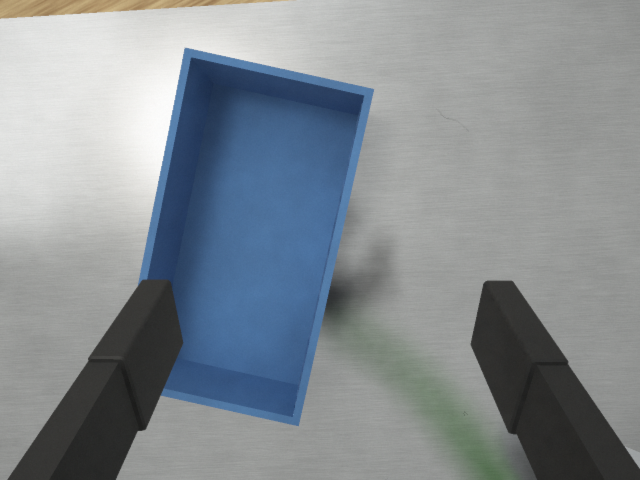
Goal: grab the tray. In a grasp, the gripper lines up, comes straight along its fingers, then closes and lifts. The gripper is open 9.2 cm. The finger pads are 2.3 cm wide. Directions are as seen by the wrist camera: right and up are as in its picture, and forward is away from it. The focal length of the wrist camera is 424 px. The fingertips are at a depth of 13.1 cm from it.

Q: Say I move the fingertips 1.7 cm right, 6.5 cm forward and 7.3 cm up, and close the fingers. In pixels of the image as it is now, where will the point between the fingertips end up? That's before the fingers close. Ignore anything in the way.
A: (361, 132)

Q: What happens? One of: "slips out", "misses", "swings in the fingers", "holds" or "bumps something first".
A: misses
